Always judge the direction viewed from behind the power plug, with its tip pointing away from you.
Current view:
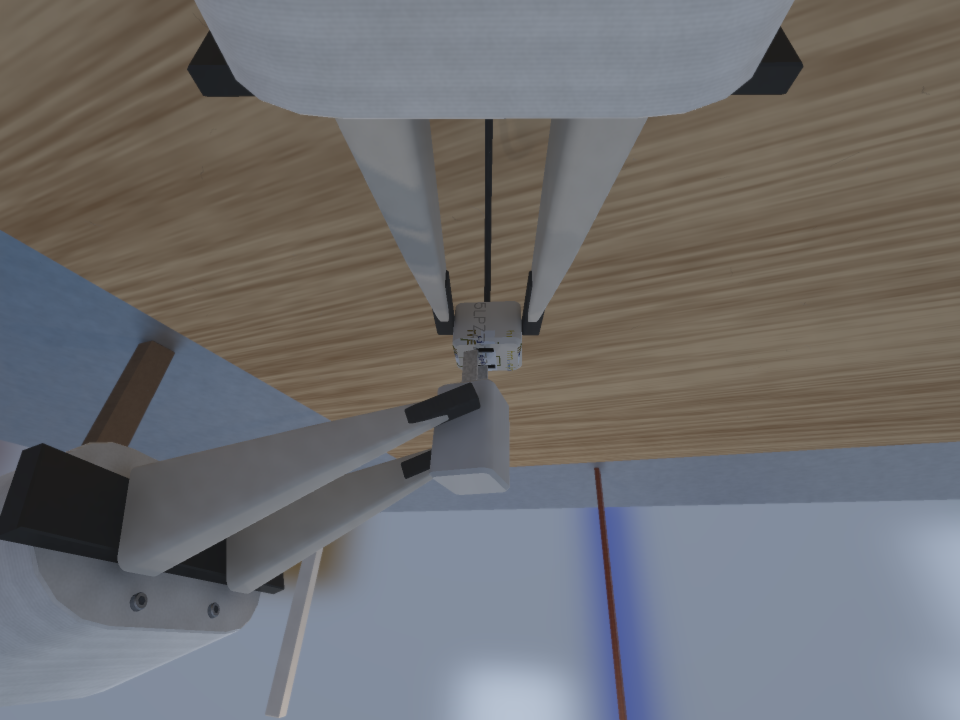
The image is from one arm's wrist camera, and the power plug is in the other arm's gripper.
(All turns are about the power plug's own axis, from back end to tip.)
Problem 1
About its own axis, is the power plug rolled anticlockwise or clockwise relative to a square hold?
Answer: Anticlockwise
